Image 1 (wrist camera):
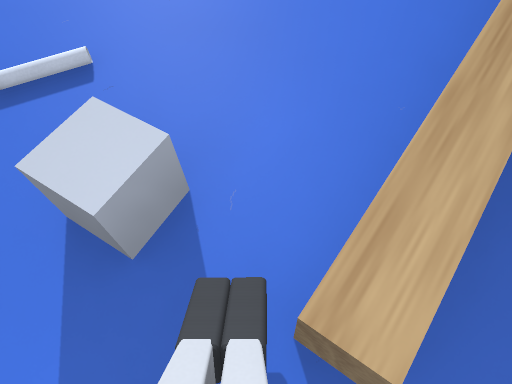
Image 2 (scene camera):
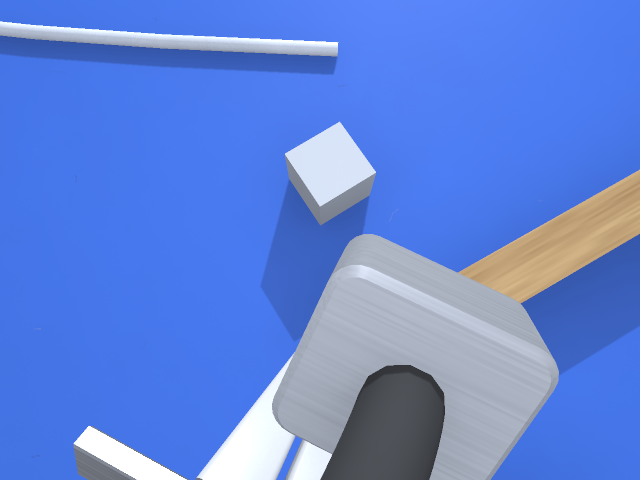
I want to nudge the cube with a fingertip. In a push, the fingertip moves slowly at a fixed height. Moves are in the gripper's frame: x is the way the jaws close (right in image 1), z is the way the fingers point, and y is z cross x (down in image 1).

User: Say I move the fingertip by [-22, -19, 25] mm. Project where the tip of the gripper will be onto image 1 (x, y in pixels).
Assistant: [159, 183]

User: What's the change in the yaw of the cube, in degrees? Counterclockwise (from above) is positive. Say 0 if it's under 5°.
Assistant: 17
